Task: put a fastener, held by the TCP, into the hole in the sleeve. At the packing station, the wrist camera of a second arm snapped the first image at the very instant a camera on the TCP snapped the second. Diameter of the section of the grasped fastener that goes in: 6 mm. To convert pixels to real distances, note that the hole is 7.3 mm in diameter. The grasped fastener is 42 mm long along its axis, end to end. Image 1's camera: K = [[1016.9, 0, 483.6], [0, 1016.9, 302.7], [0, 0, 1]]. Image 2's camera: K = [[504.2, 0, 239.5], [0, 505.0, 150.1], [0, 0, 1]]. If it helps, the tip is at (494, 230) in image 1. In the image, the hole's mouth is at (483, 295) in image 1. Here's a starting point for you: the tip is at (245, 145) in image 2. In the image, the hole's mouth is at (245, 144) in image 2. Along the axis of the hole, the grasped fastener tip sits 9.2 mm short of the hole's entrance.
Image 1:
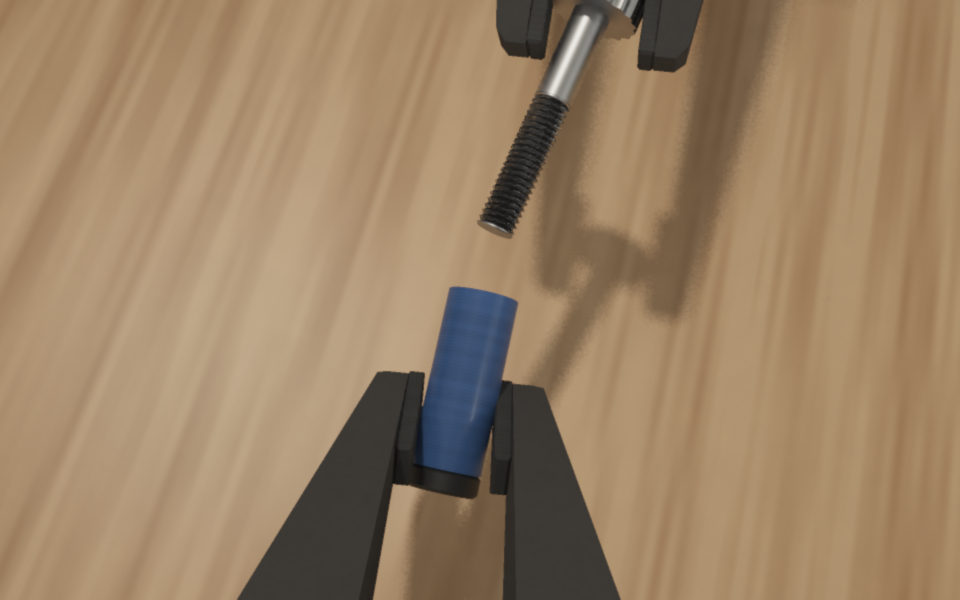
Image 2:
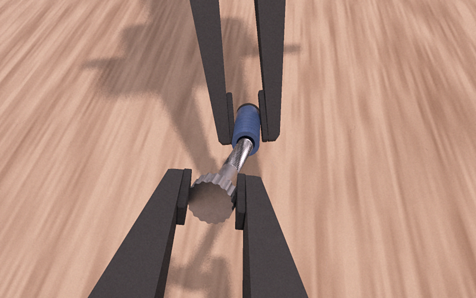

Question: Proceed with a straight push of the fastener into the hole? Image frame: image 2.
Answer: No. Swing the fastener's back end 12° to the right, pivoting on its tip. Move the fastener 4.0 mm away from the viewer. Then push it straight in.
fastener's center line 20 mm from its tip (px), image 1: (548, 110)
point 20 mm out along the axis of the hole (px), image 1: (511, 169)
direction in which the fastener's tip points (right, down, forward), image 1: [-0.41, 0.91, -0.10]
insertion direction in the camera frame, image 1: [-0.21, 0.97, -0.14]
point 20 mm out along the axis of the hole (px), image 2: (243, 169)
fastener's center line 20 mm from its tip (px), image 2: (230, 169)
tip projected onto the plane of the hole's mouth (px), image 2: (246, 134)
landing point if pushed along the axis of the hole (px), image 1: (480, 291)
